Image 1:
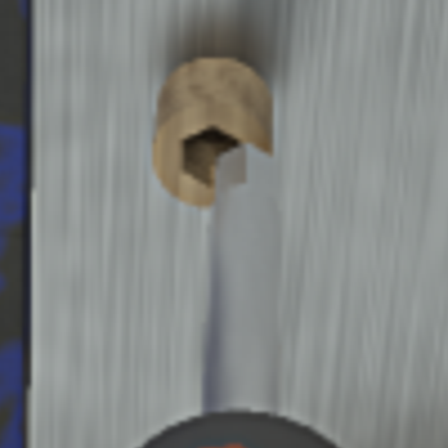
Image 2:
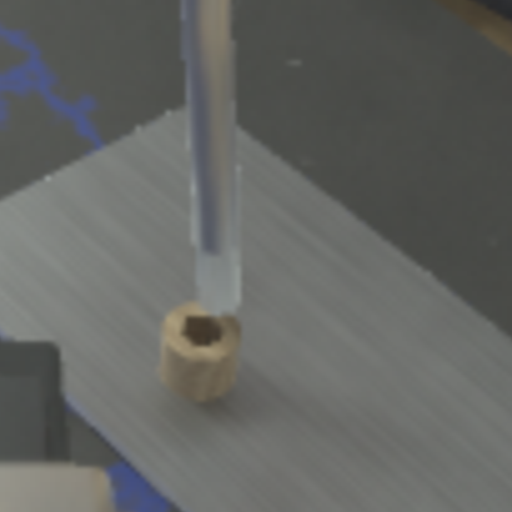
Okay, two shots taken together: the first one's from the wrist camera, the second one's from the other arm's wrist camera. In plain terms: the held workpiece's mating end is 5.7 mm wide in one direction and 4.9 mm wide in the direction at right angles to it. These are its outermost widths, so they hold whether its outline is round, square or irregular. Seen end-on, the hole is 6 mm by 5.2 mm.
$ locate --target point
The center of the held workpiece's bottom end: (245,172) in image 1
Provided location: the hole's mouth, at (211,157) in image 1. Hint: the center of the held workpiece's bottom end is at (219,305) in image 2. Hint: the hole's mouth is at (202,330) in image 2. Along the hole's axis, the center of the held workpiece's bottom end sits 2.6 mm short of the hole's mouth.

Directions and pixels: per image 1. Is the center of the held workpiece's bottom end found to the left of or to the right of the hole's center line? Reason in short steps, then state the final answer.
Tip at (245,172), hole at (211,157)
Gap along the axis ≈ 2.6 mm
Pushed straight in, it lands at (246,156)
Its miss has a component of 34.5 px right
Scale that way ≈ 11.8 px/mm
Offset = 34.5 / 11.8 = 2.9 mm
Answer: Right
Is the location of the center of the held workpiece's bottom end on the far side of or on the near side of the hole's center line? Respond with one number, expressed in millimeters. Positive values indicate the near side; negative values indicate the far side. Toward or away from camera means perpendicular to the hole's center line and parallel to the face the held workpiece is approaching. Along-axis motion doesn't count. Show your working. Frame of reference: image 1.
Image 1: tip at (245,172), hole at (211,157)
Image 2: tip at (219,305), hole at (202,330)
Let g be the gap along the axis, d the offset away from image 1's camera, and s the offset to the right in image 1
s ≈ 2.9 mm
In image 1 it looks 1.1 mm out along the axis: 0.51 g + 0.86 d - 0.01 s = 1.1
In image 2 it looks 3.5 mm out along the axis: 0.69 g - 0.5 d + 0.52 s = 3.5
Solving: g = 2.7 mm, d = -0.3 mm
Answer: 0.3
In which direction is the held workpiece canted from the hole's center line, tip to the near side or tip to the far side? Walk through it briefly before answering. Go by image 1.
Tip at (245,172)
30 mm back along its center line: (243,317)
If it were straight, that would be at (234,379)
The difference has a component of 58.9 px to the near side
At about 10.96 px/mm, that's 58.9 / 10.96 = 5.4 mm
Its tail end leans asin(5.4 / 30) = 10° that way, so its tip points to the far side
Answer: Far side
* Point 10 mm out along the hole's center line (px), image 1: (207,220)
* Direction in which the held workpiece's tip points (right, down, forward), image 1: [0.03, -0.51, 0.86]
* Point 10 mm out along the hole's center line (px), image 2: (208,275)
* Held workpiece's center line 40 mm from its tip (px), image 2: (207,29)
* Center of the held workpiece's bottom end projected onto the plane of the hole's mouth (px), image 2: (217,319)
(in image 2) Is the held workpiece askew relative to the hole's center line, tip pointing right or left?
Right
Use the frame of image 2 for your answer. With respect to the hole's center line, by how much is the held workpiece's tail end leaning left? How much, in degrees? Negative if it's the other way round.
7
